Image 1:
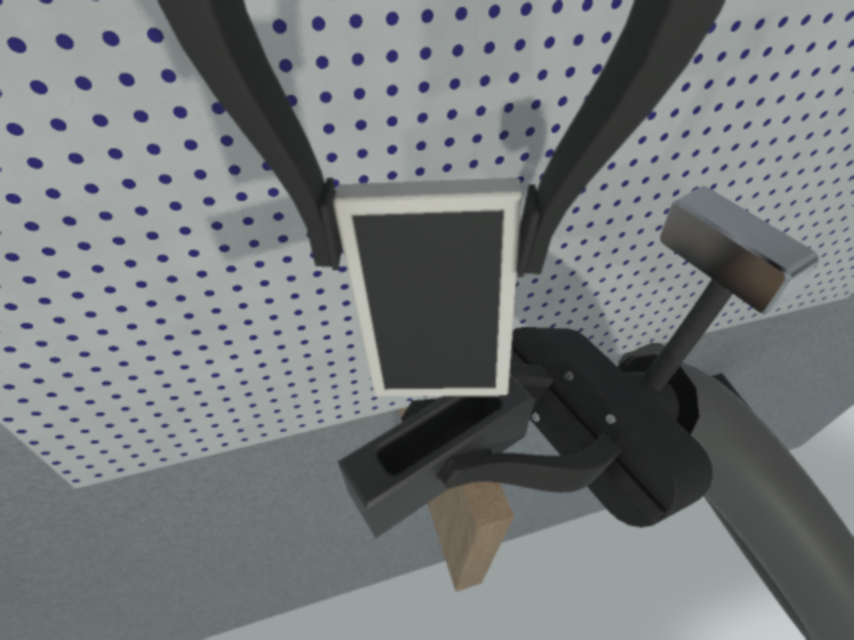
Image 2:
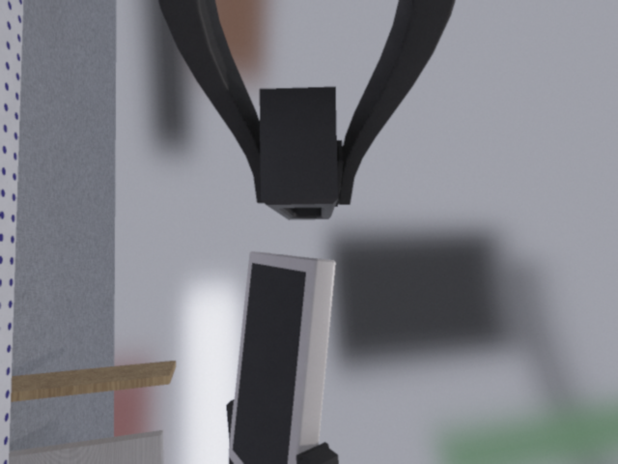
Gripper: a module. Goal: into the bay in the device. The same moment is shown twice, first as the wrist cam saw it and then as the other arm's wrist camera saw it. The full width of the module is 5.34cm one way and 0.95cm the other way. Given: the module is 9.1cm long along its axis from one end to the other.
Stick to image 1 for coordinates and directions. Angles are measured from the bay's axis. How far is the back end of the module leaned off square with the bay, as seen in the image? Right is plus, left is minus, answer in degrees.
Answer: -2.2°
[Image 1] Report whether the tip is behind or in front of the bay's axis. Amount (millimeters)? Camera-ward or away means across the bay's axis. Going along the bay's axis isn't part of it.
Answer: Behind, 8.7 mm
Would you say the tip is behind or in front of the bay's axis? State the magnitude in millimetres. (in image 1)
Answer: Behind, 8.7 mm
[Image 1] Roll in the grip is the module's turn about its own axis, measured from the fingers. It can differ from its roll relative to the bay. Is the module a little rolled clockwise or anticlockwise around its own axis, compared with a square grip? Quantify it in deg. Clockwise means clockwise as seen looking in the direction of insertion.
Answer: Clockwise, 0.5°
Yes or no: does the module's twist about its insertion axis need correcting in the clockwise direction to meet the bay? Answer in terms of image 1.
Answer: No
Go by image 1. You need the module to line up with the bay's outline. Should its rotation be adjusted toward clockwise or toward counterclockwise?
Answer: It should be adjusted toward counterclockwise.
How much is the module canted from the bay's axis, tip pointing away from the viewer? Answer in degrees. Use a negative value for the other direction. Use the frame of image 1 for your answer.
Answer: -6.4
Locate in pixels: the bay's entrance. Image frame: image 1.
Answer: [440, 426]
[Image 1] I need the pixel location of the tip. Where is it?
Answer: [440, 387]
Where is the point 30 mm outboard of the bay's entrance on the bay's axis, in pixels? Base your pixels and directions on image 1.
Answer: [440, 388]
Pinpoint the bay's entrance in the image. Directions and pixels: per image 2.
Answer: [304, 213]
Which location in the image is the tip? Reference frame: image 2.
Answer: [287, 255]
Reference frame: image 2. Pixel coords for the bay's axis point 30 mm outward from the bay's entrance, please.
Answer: [306, 285]
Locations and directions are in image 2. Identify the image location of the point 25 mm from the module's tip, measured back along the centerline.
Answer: [281, 317]
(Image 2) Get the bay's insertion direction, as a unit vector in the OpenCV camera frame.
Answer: [-0.02, -1.00, 0.03]
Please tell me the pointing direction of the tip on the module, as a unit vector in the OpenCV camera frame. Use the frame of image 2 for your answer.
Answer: [0.10, -0.99, 0.06]
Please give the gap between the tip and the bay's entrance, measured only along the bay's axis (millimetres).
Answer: 16.9 mm
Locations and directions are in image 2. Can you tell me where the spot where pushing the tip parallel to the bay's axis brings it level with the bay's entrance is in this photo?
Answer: [286, 213]
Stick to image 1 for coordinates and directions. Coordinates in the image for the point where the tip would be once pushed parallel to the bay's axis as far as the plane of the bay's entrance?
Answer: [440, 408]
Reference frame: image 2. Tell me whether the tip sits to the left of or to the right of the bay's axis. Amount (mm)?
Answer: Left, 7.4 mm
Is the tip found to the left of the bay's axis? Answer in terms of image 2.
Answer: Yes
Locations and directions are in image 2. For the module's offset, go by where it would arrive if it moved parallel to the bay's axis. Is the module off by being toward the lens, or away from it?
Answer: Toward the lens, 4.5 mm.
